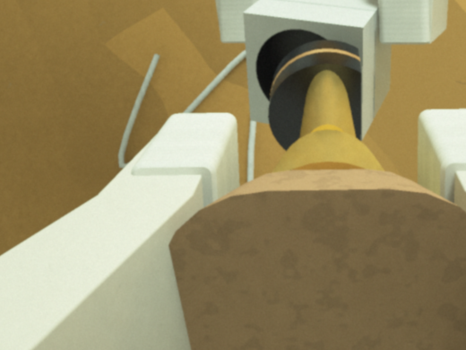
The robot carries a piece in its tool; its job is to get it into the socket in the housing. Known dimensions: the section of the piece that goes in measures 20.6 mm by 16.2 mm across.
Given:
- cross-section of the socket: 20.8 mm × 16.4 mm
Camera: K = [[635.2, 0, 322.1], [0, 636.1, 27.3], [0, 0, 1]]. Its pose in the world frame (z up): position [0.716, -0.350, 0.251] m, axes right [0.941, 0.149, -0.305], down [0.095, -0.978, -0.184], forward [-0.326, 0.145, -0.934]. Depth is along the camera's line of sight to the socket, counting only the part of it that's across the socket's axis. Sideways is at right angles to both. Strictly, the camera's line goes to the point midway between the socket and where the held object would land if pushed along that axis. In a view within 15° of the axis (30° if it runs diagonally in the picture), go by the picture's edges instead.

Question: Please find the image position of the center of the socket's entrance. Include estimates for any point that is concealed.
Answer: (302, 77)
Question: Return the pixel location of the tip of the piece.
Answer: (326, 86)
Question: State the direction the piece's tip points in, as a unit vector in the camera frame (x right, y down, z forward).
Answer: [0.00, -0.41, 0.91]
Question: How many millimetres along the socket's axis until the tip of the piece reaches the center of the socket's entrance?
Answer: 5 mm
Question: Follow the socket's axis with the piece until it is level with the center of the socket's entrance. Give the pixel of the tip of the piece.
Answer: (335, 74)
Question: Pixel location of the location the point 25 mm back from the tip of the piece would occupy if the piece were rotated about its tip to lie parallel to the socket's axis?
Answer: (273, 159)
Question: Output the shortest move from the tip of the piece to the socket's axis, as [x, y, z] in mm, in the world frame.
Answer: [-6.9, -1.2, -0.8]
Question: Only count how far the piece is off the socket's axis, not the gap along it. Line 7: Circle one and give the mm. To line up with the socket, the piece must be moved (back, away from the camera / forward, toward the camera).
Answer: Back, away from the camera, 5 mm
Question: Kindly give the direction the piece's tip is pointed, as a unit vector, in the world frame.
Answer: [-0.34, 0.53, -0.78]
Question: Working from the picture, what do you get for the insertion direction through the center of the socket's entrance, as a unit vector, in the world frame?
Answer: [0.00, 0.54, -0.84]
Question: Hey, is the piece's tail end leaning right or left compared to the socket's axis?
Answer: Right
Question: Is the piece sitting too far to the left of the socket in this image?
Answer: No
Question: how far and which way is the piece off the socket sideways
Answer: 5 mm right
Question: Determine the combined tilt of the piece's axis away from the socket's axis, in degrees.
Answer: 20
